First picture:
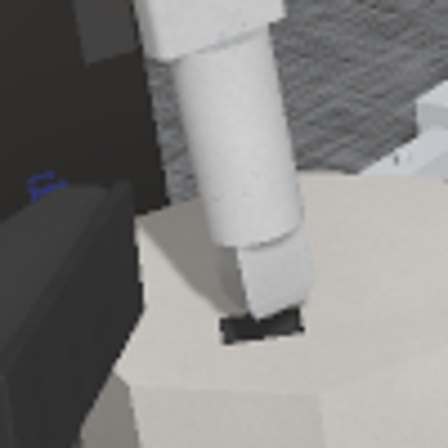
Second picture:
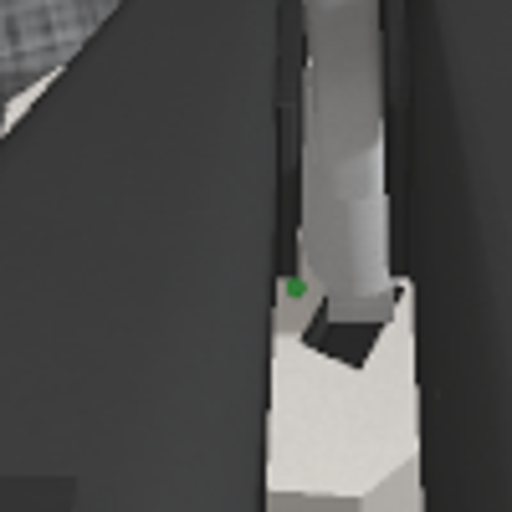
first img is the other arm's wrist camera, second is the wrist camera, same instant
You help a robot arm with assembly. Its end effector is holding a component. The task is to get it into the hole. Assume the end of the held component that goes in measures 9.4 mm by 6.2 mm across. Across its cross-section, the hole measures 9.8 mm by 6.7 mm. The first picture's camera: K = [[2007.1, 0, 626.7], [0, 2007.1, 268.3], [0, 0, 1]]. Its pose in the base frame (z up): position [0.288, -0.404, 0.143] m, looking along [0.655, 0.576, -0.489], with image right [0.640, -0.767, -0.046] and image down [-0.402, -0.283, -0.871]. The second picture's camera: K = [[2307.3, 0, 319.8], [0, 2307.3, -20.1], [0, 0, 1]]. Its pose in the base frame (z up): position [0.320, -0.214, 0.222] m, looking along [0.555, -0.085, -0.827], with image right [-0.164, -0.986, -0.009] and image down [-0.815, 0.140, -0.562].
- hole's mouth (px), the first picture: (261, 325)
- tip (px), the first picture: (273, 302)
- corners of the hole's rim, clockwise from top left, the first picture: (219, 318), (299, 306), (304, 332), (222, 345)
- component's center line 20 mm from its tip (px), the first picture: (241, 154)
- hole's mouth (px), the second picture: (352, 315)
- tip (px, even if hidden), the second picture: (362, 286)
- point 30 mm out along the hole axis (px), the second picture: (353, 161)
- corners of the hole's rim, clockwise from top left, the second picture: (344, 260), (406, 288), (360, 371), (297, 342)
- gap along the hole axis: 3.1 mm
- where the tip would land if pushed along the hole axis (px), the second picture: (362, 301)
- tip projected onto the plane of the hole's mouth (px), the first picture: (276, 324)
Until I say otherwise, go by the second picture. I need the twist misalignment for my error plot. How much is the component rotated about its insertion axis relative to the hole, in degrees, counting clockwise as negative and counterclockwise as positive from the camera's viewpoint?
27°
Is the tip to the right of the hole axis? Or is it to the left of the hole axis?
right
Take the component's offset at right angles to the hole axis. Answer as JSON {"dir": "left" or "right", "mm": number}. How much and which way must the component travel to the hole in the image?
{"dir": "left", "mm": 1.0}
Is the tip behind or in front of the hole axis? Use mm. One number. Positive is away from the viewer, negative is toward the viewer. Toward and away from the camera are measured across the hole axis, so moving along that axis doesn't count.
+1.5
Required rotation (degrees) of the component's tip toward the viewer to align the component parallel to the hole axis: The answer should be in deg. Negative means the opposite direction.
+2
